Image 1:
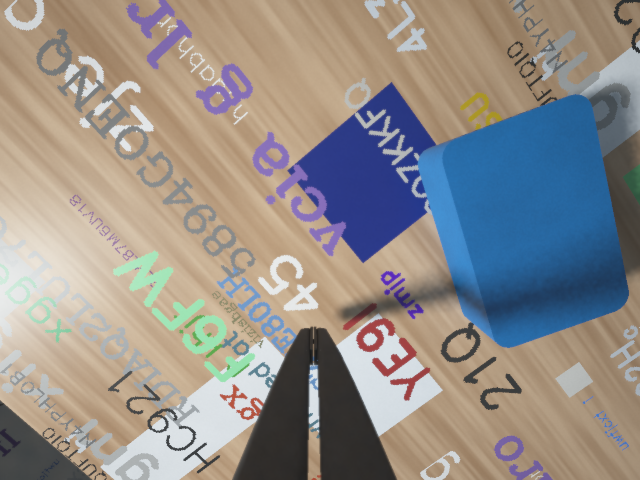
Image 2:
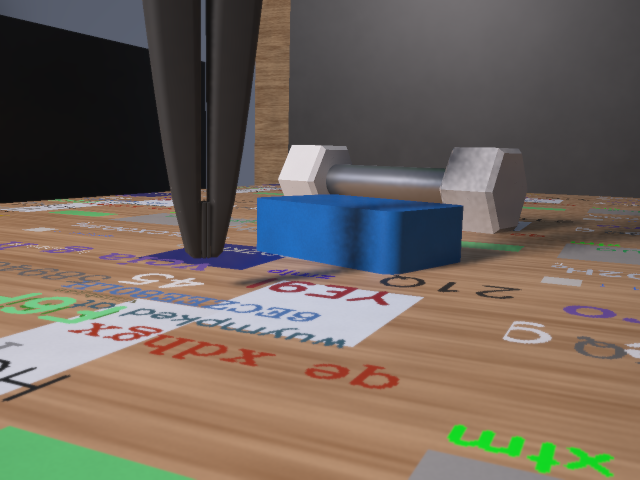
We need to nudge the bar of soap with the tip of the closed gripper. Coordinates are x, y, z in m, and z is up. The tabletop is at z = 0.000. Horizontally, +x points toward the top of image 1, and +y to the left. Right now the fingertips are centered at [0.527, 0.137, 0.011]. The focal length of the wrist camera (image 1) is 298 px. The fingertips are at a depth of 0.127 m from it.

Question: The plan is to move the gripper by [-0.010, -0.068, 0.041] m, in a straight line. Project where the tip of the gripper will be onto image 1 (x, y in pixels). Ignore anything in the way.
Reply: [537, 425]

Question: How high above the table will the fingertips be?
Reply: 0.052 m

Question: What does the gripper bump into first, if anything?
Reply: Nothing
